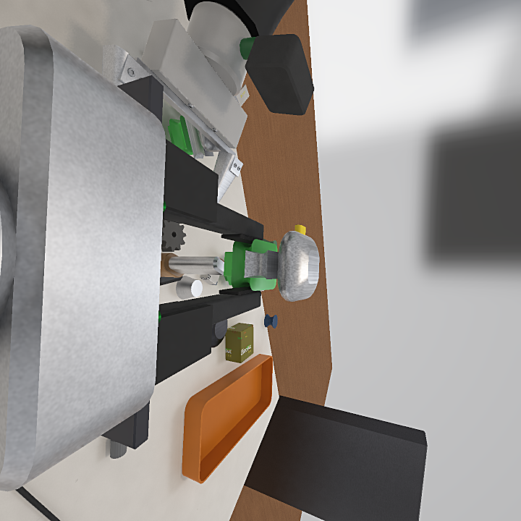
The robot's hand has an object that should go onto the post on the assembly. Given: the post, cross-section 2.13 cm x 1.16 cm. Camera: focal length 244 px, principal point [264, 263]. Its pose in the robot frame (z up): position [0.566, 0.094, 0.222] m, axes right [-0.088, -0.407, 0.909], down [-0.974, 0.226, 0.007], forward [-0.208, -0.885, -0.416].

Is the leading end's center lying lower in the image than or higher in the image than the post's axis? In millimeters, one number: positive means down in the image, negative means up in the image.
-1.0
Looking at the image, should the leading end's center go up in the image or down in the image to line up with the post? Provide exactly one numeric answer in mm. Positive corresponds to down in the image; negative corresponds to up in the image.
1.0
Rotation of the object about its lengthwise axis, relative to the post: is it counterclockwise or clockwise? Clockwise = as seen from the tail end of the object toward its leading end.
Counterclockwise
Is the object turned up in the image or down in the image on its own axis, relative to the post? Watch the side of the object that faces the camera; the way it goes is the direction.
Down
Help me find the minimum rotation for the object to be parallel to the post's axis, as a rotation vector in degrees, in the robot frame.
[6, 0, 0]
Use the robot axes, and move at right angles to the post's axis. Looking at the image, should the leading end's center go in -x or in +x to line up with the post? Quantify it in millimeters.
-x, 1.5 mm
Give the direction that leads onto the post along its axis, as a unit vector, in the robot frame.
[0.00, 0.00, -1.00]
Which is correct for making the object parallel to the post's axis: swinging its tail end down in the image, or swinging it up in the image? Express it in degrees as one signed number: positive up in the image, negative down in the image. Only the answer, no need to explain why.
1
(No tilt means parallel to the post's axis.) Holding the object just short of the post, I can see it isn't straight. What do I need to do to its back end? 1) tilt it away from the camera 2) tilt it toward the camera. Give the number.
1
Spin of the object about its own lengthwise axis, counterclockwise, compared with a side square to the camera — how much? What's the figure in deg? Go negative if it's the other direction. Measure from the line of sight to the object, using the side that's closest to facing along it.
-2
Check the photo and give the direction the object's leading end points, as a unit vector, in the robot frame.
[-0.01, -0.10, -1.00]
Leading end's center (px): [235, 264]
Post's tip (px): [222, 266]
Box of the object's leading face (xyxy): [223, 251, 246, 276]
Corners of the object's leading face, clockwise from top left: [224, 251], [246, 254], [245, 276], [223, 276]
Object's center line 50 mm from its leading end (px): [294, 266]
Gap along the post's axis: 13.3 mm
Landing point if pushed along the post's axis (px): [221, 264]
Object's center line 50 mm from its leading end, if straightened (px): [297, 265]
